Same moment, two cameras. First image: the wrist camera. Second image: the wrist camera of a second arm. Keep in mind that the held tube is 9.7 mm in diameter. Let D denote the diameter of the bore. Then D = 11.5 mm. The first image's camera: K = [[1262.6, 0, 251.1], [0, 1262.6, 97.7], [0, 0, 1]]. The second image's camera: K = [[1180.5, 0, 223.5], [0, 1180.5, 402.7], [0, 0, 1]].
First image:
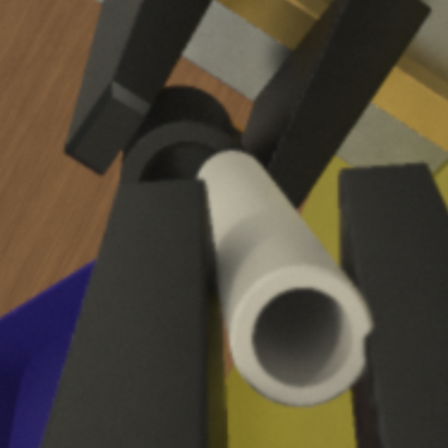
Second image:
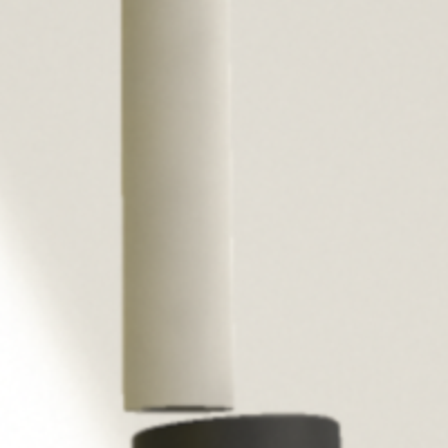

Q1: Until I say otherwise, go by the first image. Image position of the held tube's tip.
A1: x=232, y=186
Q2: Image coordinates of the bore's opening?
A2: x=187, y=189
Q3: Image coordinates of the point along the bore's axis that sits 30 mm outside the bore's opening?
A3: x=195, y=243
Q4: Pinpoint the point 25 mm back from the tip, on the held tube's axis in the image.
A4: x=243, y=211
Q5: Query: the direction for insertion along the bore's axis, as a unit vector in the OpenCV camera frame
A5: [-0.08, -0.13, 0.99]
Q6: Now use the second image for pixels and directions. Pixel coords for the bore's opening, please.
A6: x=234, y=428
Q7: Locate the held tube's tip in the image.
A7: x=178, y=409
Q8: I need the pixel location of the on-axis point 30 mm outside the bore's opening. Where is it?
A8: x=211, y=110
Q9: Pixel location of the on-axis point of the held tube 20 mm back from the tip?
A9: x=176, y=182
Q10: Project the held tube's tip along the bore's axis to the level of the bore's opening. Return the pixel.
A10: x=179, y=427
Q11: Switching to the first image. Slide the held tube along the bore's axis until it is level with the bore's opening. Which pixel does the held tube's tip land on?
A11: x=231, y=184
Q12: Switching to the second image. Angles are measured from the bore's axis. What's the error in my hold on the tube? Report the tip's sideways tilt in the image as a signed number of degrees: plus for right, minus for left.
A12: -3°
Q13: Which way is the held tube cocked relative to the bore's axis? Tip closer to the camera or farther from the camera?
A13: farther
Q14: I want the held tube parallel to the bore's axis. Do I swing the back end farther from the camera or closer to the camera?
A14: farther
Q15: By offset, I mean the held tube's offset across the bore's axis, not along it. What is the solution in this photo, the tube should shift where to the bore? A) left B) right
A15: B
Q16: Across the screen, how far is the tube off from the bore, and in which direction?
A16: 4.8 mm to the left
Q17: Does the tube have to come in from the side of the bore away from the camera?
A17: No
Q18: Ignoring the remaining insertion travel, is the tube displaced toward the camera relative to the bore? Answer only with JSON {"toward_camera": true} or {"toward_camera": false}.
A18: {"toward_camera": true}
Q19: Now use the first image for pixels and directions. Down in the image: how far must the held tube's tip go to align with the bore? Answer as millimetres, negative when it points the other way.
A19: 0.6
